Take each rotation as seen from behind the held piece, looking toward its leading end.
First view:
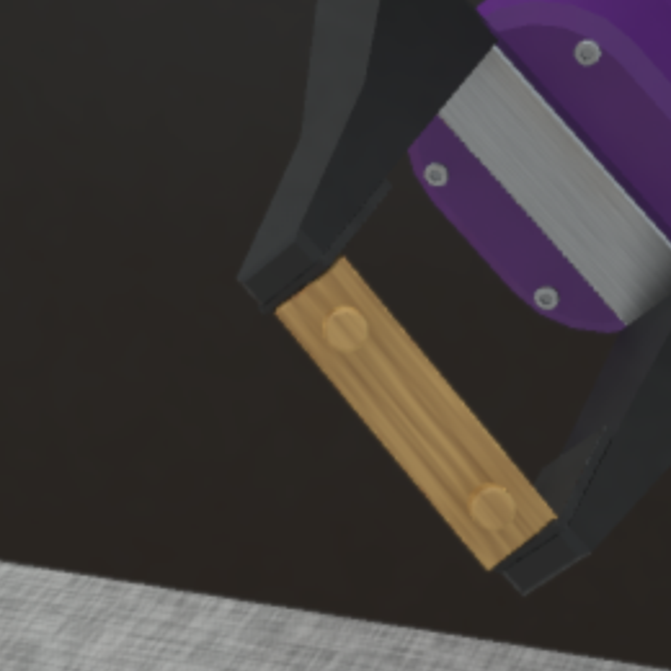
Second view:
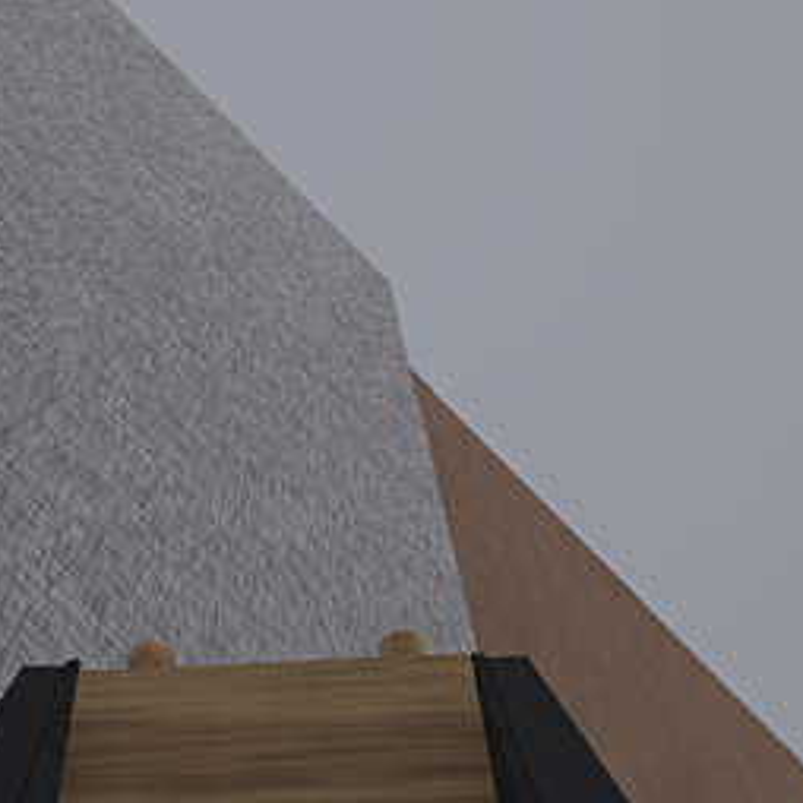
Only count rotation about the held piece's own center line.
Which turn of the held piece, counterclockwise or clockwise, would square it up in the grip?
clockwise
